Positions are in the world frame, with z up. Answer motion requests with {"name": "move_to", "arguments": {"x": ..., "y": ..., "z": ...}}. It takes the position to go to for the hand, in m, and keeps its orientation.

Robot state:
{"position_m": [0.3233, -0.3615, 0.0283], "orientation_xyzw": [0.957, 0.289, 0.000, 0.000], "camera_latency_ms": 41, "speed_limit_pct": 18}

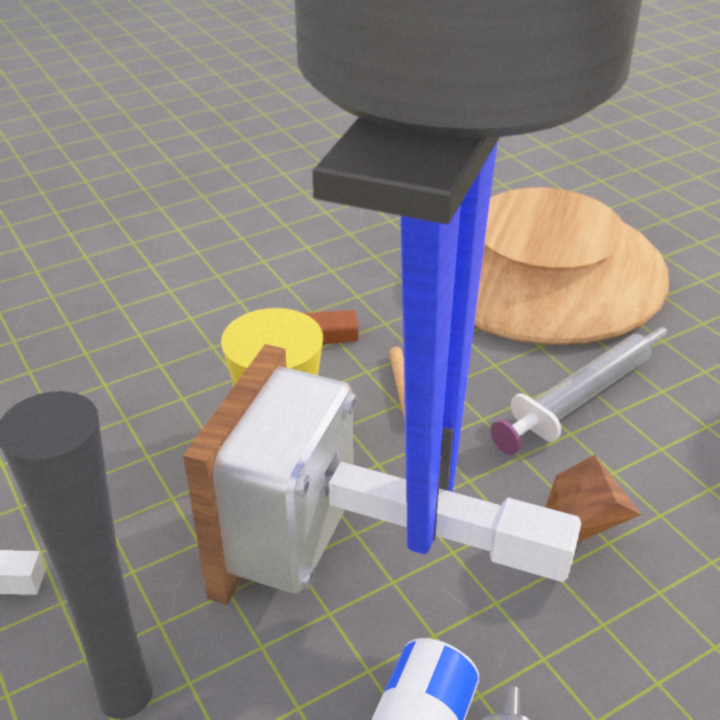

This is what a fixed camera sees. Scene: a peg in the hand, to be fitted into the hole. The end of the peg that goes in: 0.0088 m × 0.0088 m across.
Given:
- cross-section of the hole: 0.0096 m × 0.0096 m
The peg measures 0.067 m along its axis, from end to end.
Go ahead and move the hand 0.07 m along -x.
{"name": "move_to", "arguments": {"x": 0.2533, "y": -0.3615, "z": 0.0283}}
